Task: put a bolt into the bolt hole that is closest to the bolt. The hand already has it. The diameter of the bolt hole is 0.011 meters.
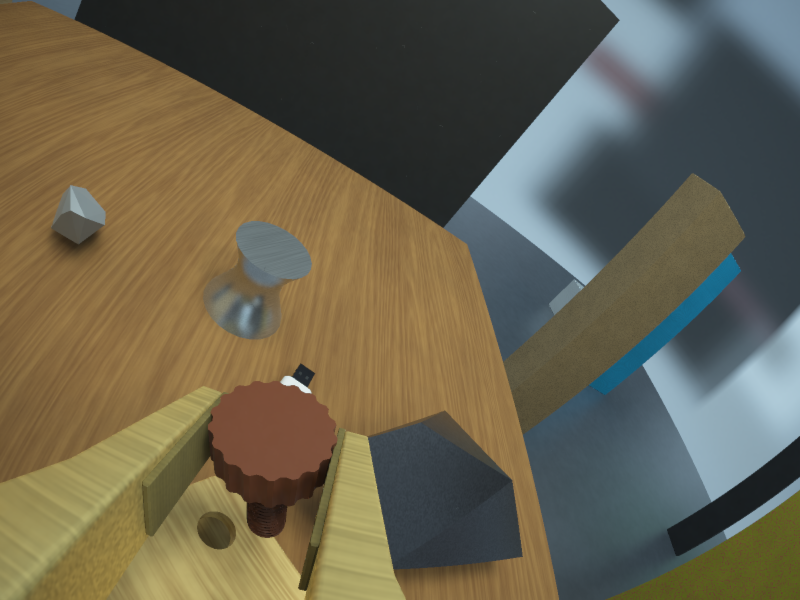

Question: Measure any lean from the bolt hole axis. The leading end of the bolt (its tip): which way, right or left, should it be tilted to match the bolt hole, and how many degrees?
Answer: Left, 20°

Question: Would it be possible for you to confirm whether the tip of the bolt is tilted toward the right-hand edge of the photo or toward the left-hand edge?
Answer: It is tilted toward the right-hand edge.

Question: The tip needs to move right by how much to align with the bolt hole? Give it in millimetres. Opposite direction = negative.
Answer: -9.4

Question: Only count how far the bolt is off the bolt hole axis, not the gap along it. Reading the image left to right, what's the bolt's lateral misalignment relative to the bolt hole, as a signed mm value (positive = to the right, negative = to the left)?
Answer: +9.4 mm

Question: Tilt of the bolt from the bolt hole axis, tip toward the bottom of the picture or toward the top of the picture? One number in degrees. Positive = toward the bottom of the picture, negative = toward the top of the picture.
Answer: 5

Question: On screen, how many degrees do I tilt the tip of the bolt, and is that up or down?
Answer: 5°, up

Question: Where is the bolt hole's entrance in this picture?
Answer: (216, 530)

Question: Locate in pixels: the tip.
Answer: (265, 521)

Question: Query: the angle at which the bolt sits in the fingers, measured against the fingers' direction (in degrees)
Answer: 72

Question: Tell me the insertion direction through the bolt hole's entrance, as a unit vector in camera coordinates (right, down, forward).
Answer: [-0.57, 0.67, 0.47]

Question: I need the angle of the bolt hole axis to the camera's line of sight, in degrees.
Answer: 21

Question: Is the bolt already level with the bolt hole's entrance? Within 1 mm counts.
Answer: no

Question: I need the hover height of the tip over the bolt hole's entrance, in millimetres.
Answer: 12.5

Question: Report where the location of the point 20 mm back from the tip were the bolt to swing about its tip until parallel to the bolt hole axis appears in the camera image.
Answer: (297, 497)

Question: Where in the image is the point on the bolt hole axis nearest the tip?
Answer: (229, 518)

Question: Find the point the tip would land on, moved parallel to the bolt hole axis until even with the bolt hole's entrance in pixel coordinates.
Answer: (250, 533)
